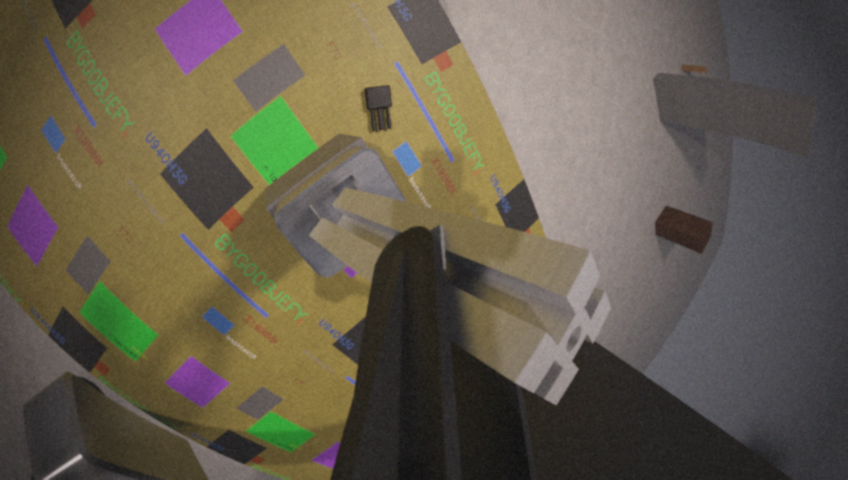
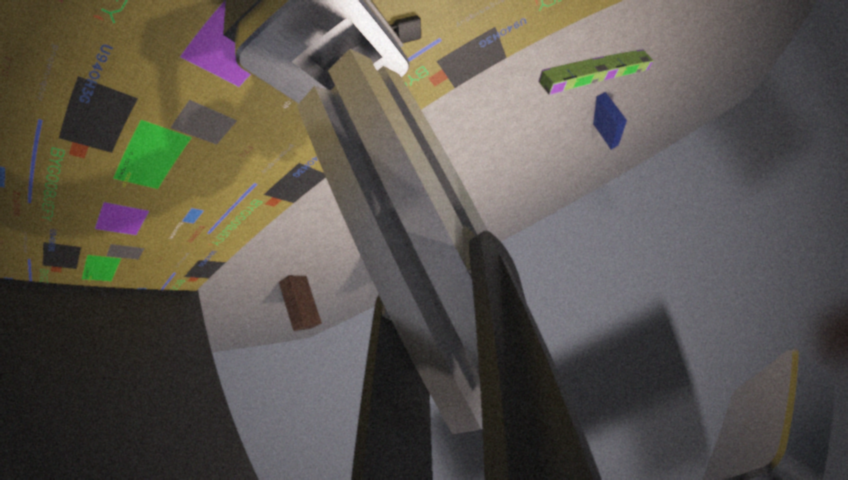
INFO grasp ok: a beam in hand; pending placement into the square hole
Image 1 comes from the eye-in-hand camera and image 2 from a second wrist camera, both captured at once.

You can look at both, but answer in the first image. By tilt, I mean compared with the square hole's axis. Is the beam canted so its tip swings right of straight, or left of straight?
Left
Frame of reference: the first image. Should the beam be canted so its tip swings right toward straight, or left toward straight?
Right
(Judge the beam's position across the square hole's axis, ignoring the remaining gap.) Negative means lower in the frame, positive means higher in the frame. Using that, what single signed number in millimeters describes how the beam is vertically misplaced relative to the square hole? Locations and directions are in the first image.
-2 mm
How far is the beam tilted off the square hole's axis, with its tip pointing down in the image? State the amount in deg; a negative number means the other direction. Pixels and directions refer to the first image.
5
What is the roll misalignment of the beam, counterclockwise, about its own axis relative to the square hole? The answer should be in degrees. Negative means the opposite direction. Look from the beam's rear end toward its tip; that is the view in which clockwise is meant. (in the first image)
13
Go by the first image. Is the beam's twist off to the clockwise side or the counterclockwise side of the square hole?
counterclockwise
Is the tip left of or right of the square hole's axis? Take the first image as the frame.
left
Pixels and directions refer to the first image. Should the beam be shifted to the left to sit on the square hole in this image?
No
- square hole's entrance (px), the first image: (345, 209)
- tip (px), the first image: (348, 228)
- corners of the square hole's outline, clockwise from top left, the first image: (309, 205), (352, 174), (378, 213), (339, 244)
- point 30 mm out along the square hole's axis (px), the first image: (359, 224)
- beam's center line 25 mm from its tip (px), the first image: (369, 239)
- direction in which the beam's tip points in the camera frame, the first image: [-0.58, -0.23, 0.78]
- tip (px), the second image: (349, 87)
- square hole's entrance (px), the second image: (339, 58)
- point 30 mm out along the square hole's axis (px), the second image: (357, 100)
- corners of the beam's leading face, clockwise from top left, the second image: (349, 48), (399, 73), (349, 118), (296, 105)
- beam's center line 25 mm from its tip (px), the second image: (374, 137)
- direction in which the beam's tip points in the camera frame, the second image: [-0.44, -0.89, 0.12]
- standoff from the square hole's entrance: 27 mm
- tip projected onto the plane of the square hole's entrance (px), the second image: (333, 50)
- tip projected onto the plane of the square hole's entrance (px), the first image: (336, 214)
